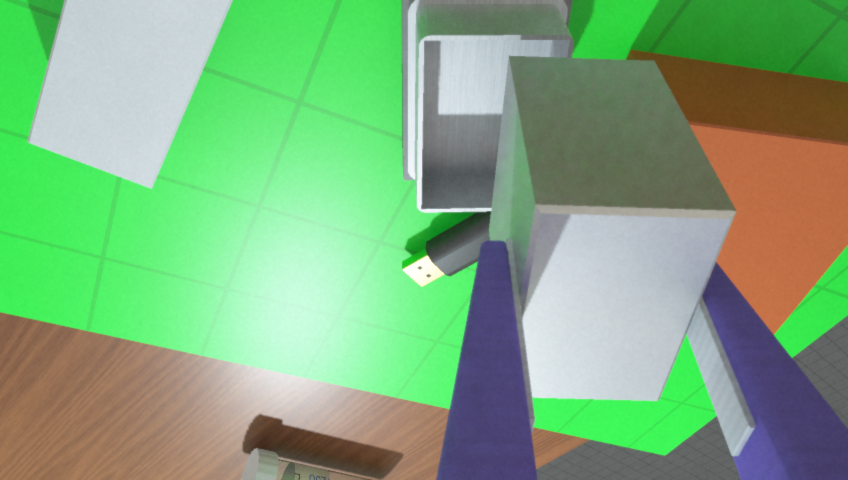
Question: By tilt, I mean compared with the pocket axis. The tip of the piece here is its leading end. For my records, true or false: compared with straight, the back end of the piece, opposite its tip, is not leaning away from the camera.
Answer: True

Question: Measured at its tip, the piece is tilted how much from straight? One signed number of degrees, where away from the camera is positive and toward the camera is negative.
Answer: +4°

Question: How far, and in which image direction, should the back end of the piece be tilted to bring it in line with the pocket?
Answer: 3° to the right

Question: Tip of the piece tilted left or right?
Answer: Right

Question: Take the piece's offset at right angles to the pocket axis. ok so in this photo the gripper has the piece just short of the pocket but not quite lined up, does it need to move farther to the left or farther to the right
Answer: farther to the left
